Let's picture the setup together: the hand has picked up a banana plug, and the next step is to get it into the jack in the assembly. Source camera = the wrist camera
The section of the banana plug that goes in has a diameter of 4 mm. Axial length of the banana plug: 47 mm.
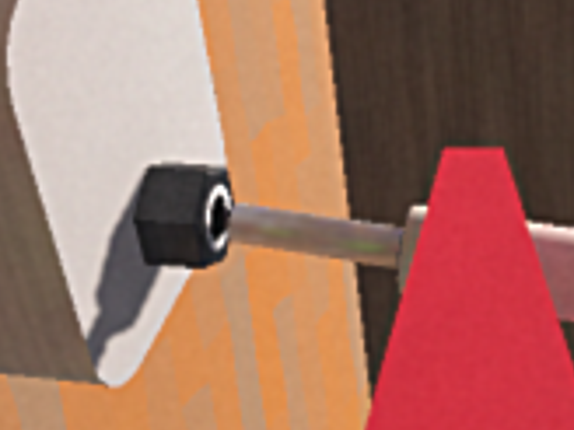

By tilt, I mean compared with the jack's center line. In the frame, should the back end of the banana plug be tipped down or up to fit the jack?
up
